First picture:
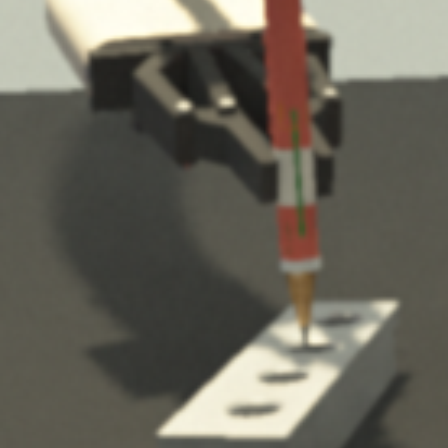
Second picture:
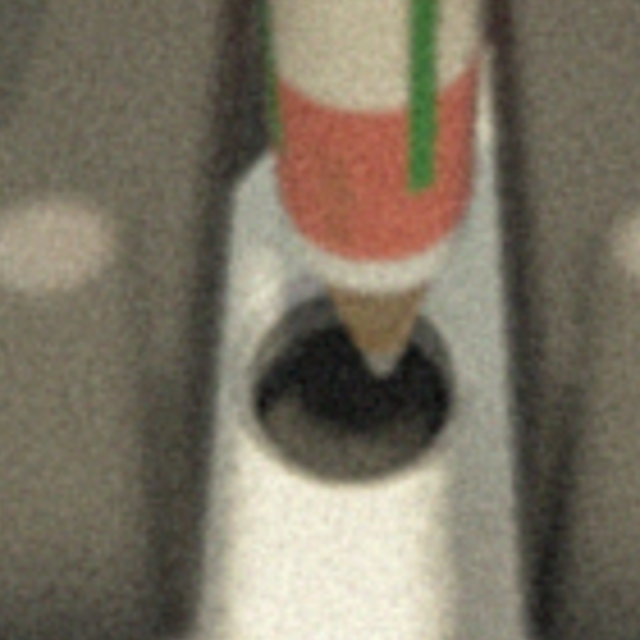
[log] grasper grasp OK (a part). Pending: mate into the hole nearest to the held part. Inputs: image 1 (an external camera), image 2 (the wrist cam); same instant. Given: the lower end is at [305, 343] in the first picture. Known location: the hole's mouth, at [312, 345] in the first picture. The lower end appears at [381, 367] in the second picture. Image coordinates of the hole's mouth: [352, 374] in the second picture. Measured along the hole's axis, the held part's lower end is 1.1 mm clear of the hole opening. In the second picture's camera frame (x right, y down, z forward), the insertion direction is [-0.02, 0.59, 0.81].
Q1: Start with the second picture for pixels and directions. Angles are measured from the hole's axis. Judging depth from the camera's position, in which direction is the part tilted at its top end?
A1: Toward the camera's position
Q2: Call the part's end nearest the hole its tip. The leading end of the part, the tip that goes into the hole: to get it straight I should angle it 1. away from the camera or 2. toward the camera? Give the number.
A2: 2
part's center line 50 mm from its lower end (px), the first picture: [296, 204]
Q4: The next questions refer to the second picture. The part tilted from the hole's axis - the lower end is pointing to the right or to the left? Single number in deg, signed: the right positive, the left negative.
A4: 1
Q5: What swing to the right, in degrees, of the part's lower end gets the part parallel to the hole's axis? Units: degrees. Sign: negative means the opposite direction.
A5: -1
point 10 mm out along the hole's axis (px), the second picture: [352, 316]
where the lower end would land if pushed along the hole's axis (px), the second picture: [381, 373]
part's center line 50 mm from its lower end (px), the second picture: [371, 17]
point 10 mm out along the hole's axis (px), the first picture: [309, 318]
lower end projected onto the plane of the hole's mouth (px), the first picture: [306, 346]
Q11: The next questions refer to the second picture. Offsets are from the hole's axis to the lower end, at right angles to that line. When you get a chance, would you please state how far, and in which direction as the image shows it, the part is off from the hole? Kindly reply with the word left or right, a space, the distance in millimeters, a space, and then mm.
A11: right 2.3 mm
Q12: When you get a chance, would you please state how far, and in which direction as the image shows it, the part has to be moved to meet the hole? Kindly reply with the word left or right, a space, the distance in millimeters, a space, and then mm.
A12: left 2.3 mm
